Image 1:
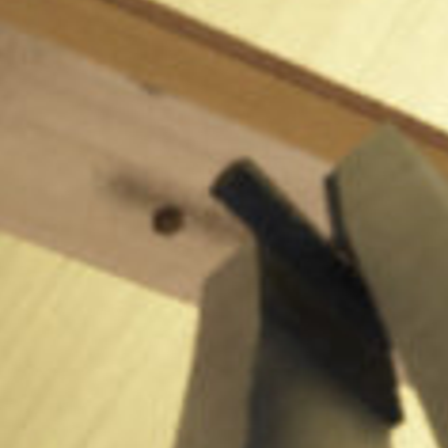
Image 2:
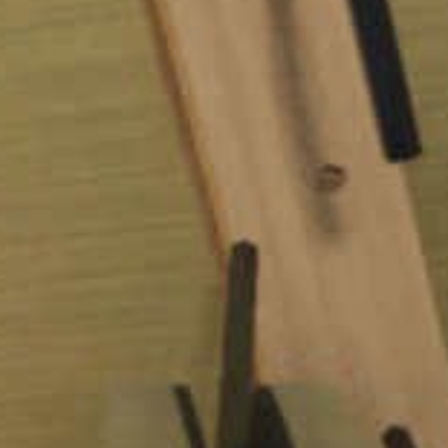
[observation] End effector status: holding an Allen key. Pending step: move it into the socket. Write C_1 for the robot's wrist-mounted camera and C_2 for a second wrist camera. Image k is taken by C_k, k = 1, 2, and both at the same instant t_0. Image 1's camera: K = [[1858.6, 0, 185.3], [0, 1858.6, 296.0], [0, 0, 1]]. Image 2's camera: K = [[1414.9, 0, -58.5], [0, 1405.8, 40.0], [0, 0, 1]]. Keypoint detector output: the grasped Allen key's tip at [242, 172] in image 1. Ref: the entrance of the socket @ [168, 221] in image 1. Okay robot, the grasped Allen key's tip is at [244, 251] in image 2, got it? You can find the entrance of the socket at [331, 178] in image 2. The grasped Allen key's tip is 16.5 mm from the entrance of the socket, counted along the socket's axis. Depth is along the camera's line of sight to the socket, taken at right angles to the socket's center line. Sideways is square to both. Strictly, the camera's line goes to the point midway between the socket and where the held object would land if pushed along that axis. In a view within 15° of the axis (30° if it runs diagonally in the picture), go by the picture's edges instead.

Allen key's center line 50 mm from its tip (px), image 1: [343, 280]
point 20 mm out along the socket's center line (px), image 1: [186, 292]
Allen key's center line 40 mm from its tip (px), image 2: [234, 414]
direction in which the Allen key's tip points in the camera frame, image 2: [0.22, -0.38, 0.90]
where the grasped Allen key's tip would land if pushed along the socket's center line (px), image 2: [225, 208]
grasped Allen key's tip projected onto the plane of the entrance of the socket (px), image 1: [224, 119]
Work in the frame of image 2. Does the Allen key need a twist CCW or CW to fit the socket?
It needs an 18° twist CCW.
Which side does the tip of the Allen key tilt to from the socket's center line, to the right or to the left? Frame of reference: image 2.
right
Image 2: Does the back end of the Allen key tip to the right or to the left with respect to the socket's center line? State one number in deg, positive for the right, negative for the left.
-14
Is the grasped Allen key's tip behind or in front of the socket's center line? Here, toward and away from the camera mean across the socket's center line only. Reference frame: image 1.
in front
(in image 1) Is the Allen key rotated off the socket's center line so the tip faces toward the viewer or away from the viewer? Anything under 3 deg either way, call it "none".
away
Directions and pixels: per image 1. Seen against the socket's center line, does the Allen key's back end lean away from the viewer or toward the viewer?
toward
